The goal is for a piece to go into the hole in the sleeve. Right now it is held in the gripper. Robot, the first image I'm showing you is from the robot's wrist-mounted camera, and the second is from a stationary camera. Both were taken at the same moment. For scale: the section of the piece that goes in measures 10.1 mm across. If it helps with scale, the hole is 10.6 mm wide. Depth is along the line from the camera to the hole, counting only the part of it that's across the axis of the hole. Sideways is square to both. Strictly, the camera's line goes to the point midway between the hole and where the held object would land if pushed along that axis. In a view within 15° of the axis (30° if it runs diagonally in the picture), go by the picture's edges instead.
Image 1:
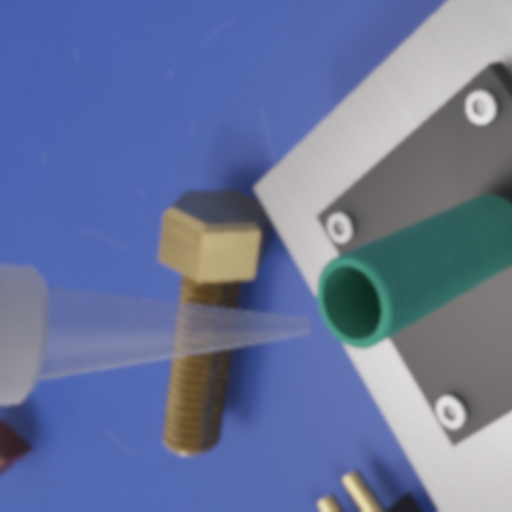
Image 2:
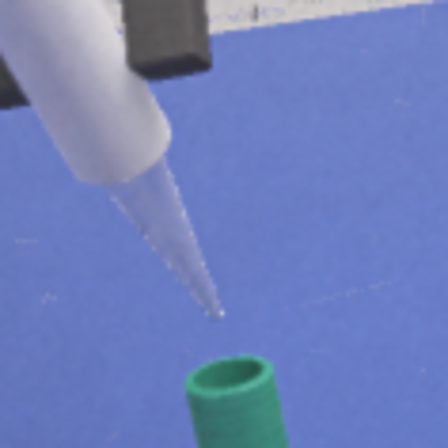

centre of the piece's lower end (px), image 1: (307, 326)
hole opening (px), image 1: (351, 302)
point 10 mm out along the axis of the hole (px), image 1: (305, 326)
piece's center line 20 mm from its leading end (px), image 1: (163, 329)
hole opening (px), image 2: (228, 373)
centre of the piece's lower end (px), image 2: (217, 316)
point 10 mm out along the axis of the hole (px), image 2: (215, 314)
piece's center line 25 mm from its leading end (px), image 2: (151, 202)
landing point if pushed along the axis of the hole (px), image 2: (229, 373)
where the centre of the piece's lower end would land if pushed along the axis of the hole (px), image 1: (351, 304)
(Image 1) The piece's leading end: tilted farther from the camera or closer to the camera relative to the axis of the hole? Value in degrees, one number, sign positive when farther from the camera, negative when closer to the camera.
-12.1
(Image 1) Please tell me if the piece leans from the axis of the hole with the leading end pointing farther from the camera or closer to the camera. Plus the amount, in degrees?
12.1 degrees closer
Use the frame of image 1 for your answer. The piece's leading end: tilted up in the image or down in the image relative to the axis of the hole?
down
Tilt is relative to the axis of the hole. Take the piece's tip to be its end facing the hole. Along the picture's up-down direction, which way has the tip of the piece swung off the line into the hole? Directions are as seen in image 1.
Downward
